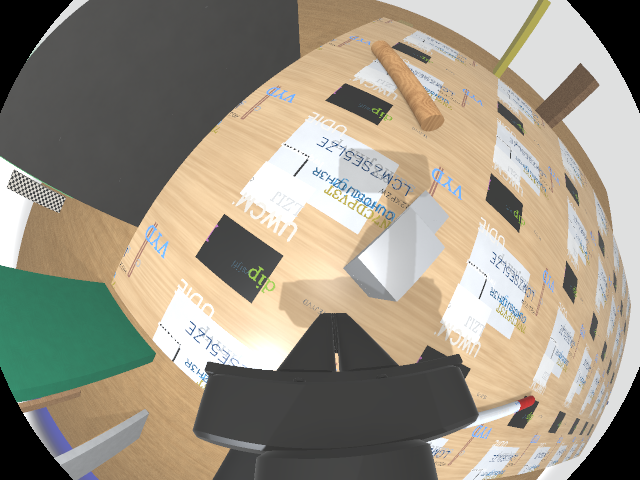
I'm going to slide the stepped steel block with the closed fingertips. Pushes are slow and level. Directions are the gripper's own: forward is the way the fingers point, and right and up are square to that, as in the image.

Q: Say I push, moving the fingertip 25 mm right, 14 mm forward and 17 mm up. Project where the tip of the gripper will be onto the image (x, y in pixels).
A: (374, 276)

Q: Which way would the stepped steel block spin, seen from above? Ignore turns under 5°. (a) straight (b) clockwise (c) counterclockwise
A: a
